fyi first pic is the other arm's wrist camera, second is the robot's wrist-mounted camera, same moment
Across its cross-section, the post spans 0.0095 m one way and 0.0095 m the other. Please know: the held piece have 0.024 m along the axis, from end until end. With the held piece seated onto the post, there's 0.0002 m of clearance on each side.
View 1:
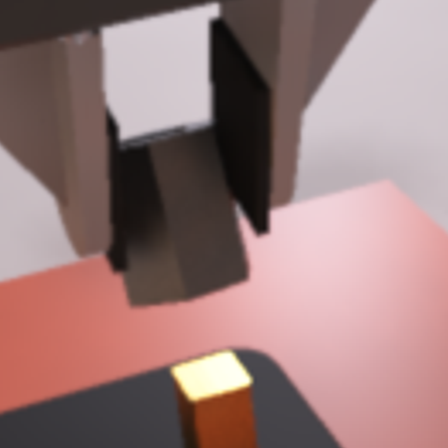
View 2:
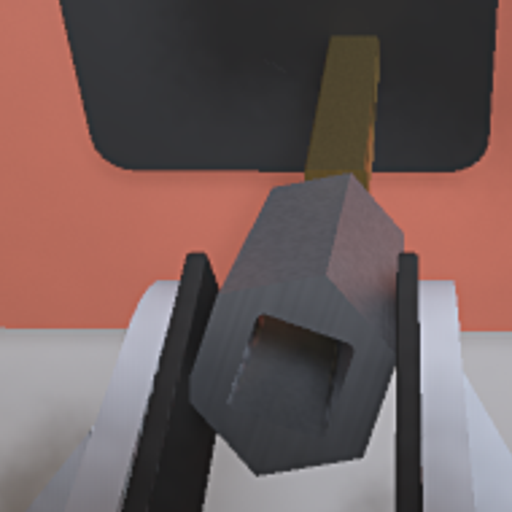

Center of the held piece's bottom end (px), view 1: (191, 288)
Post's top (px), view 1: (210, 375)
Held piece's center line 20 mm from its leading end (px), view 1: (159, 160)
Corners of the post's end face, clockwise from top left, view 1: (171, 368), (229, 352), (251, 382), (191, 399)
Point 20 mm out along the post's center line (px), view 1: (196, 261)
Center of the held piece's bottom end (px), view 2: (325, 246)
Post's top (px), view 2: (336, 194)
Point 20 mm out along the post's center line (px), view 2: (321, 318)
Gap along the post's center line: 13.2 mm
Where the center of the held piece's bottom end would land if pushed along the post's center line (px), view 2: (335, 172)
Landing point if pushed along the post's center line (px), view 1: (201, 361)
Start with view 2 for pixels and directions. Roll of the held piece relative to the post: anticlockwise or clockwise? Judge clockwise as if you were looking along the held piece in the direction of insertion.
Clockwise
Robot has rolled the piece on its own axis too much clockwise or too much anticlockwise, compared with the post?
clockwise
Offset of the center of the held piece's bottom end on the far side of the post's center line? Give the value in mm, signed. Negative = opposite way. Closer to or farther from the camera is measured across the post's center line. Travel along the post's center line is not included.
-4.3
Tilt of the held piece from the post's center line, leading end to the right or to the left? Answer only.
Right
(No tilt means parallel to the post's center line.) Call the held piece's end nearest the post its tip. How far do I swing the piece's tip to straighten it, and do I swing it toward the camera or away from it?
21°, toward the camera
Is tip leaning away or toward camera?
away
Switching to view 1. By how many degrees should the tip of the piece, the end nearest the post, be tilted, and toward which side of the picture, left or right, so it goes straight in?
6° to the left
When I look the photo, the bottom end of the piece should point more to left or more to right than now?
left
